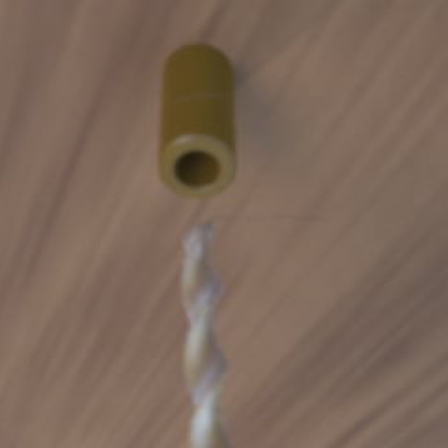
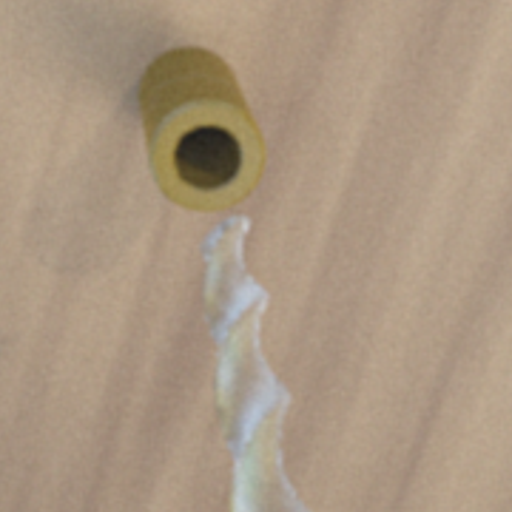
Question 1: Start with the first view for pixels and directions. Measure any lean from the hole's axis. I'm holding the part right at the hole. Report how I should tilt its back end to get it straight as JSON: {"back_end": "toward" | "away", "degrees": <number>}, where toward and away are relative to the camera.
{"back_end": "away", "degrees": 5}
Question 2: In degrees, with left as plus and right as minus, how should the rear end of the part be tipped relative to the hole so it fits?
+3°
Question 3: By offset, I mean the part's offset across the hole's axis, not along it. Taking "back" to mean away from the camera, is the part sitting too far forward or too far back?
too far forward
